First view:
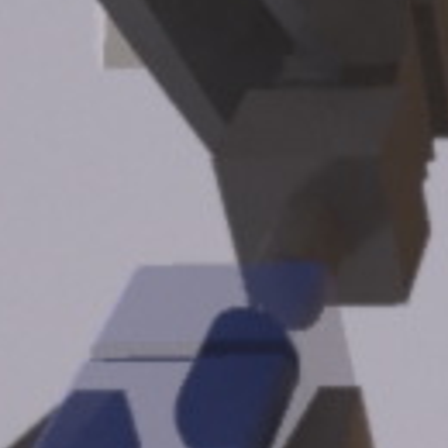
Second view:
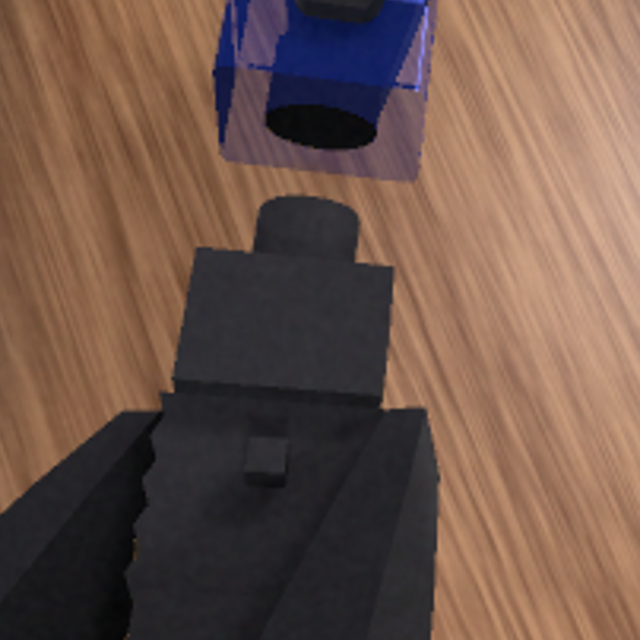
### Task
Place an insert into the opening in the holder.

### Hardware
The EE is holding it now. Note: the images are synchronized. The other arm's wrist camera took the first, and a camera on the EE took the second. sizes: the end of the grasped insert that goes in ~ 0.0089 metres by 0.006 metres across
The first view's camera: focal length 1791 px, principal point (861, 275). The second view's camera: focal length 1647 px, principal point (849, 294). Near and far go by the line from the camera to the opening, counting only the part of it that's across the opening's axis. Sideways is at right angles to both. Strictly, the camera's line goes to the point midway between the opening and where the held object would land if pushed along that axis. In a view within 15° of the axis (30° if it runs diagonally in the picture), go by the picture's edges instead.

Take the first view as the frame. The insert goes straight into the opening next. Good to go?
Yes. It's lined up and straight, so guide it straight in.

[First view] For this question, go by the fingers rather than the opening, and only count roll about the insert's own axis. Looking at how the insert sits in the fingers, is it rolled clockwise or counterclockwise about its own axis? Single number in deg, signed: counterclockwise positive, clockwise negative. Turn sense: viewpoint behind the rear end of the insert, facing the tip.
-16
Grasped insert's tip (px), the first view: (286, 292)
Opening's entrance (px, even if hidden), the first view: (253, 356)
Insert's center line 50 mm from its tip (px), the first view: (402, 22)
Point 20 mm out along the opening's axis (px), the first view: (313, 220)
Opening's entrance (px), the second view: (320, 127)
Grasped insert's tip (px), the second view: (310, 212)
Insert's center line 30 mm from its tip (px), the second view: (264, 523)
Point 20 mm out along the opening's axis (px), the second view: (292, 315)
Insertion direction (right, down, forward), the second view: [-0.03, -0.87, 0.49]
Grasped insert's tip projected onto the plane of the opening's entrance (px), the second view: (322, 129)
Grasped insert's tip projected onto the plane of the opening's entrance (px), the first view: (258, 358)
